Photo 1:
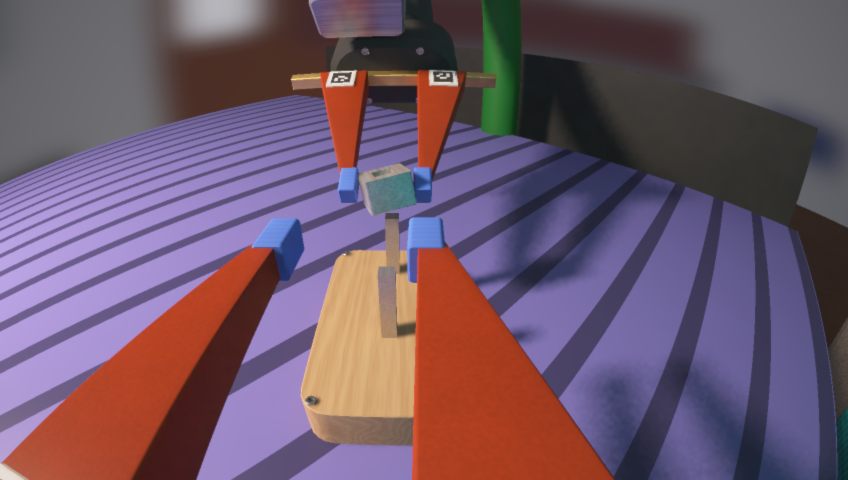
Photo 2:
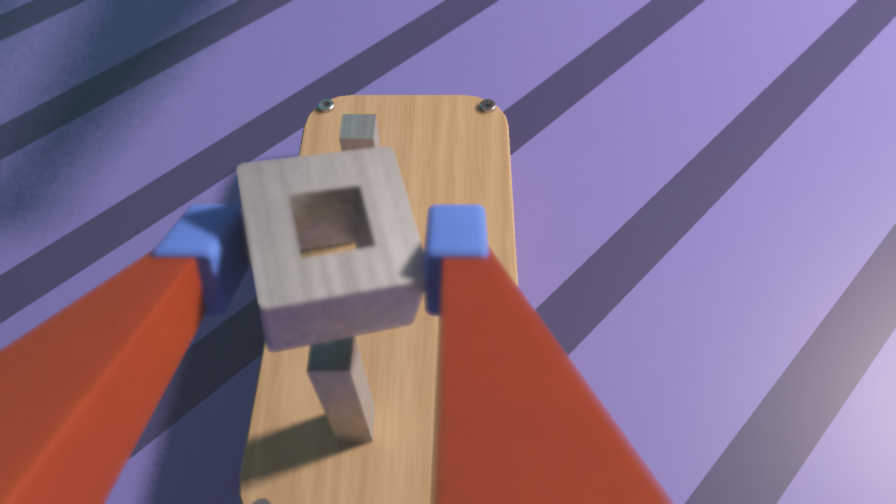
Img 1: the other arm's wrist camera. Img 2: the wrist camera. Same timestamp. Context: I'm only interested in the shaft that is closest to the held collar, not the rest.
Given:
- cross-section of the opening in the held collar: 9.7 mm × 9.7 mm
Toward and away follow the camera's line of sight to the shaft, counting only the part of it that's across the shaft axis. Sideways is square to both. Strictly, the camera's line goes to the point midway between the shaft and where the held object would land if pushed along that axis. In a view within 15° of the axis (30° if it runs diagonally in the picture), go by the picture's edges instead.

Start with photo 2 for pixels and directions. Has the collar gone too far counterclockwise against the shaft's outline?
Yes
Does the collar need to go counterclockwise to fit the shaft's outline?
No
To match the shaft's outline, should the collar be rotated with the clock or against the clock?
with
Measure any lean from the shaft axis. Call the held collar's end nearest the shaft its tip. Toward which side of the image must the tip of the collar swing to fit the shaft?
Right
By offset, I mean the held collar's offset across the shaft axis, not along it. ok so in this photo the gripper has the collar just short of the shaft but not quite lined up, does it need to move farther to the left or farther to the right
farther to the left
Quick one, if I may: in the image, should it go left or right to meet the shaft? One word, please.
left
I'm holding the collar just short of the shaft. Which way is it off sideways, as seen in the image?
Right.
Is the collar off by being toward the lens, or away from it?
Away from the lens, 7.3 mm.
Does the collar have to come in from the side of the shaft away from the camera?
Yes
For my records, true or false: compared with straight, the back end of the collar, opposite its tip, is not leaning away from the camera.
True
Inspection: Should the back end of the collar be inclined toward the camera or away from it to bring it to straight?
The back end should be inclined 9° away from the camera.
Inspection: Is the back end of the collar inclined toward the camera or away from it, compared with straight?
The back end is inclined 9° toward the camera.
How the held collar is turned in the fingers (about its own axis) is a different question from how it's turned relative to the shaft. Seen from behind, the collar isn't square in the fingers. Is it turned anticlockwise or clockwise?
anticlockwise
